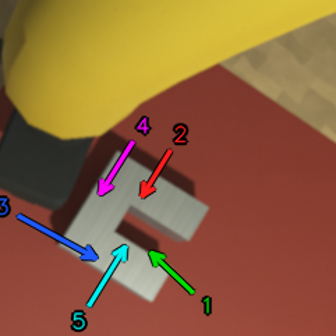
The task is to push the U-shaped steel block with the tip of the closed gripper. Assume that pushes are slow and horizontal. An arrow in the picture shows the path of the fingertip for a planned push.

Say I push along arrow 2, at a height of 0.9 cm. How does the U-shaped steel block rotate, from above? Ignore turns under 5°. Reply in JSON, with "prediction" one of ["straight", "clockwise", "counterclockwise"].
{"prediction": "straight"}

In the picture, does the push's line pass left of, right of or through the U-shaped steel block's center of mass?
Through it

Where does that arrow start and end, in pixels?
From (169, 151) to (142, 195)
